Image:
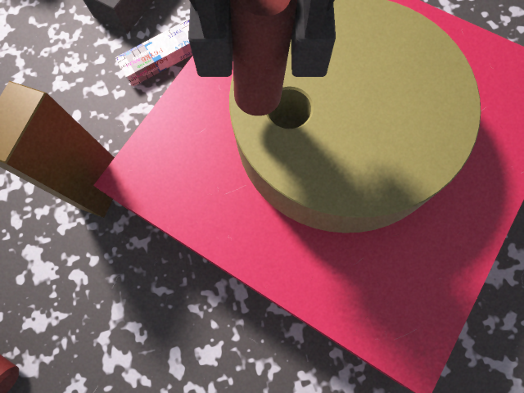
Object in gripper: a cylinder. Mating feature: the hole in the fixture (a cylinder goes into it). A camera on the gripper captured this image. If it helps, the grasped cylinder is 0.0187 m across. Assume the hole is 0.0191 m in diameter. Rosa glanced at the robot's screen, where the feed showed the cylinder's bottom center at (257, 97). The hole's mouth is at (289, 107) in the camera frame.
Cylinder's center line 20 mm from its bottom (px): (259, 68)
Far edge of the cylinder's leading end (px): (257, 81)
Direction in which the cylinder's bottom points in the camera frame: [-0.04, 0.29, 0.96]
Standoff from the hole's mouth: 12.2 mm
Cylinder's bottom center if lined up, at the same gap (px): (289, 92)
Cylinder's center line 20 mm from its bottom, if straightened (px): (254, 68)
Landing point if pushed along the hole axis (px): (258, 112)

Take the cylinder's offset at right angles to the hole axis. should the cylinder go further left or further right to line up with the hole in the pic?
further right

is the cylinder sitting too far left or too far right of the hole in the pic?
too far left

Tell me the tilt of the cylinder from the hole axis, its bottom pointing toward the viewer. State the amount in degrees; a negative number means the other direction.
0

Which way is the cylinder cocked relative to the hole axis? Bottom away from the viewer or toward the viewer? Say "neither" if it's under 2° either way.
neither

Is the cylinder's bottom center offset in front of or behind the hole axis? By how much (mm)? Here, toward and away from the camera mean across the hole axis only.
In front, 1.6 mm

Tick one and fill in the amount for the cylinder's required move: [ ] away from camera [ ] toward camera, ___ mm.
Away from camera, 1.6 mm

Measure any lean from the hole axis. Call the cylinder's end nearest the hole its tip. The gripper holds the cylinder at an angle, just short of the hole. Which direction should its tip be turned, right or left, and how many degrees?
Right, 5 degrees

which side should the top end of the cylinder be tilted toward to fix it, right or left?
left
